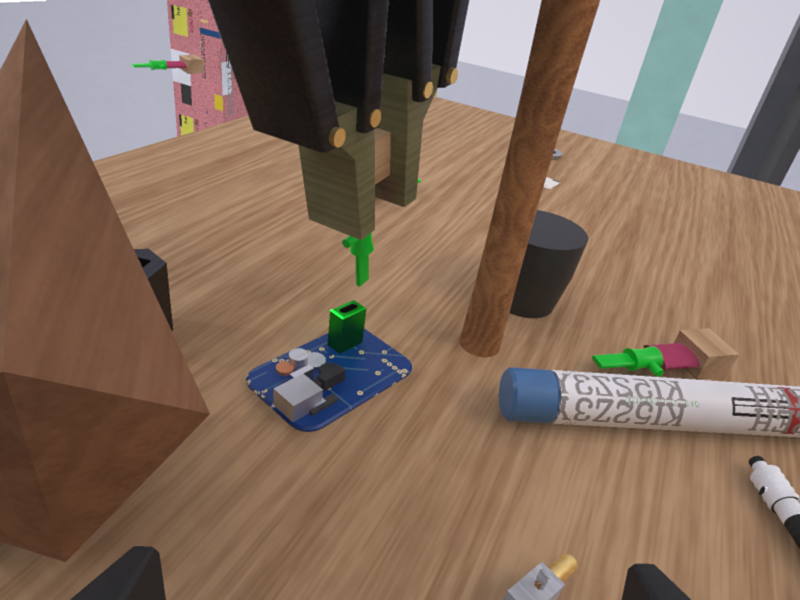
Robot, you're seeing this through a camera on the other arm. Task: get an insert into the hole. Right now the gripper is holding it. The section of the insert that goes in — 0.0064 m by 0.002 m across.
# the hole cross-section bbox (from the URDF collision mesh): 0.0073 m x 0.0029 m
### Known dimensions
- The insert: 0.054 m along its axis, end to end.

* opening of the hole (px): (348, 308)
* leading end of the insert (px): (362, 281)
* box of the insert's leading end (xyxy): [355, 277, 368, 286]
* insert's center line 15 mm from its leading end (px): (361, 246)
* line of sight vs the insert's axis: 53°
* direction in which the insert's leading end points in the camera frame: [-0.03, 0.78, 0.63]
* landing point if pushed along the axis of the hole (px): (362, 285)
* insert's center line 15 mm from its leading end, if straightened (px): (366, 244)
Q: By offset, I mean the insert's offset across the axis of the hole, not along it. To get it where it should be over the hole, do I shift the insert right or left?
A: left
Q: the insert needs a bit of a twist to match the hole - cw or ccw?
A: cw
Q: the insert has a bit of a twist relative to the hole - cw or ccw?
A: ccw
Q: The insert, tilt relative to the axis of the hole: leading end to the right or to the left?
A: right
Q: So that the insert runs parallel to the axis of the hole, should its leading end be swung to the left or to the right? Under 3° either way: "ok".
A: left
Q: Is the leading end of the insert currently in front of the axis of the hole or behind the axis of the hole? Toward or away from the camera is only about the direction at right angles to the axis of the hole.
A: behind
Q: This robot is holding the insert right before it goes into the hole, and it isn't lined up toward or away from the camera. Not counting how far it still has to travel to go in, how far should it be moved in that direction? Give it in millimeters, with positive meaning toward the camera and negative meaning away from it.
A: +15.5 mm
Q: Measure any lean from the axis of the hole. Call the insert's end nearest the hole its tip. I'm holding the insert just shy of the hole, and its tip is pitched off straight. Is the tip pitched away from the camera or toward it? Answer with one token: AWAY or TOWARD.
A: AWAY
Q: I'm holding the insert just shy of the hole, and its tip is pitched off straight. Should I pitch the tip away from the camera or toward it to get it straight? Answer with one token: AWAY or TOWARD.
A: TOWARD
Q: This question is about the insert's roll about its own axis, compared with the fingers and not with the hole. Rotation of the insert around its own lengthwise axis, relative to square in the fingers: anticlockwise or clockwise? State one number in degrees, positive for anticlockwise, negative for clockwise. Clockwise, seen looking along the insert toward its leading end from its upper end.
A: 0
